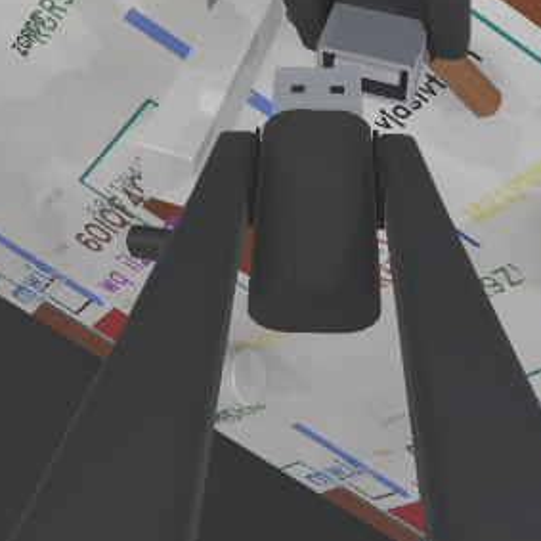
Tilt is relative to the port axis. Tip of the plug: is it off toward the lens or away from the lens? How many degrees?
Away from the lens, 4°

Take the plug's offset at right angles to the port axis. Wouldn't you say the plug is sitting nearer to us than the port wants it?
No

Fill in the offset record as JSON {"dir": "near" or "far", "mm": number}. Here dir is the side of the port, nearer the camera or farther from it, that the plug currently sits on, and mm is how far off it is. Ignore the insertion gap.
{"dir": "far", "mm": 3.0}

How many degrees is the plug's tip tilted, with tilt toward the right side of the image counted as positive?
-16°

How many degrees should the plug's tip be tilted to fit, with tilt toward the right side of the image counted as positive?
16°

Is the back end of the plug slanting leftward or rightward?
It slants rightward.

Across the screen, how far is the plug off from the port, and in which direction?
7.7 mm to the left

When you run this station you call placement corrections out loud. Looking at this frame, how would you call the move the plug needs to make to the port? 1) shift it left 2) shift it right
2
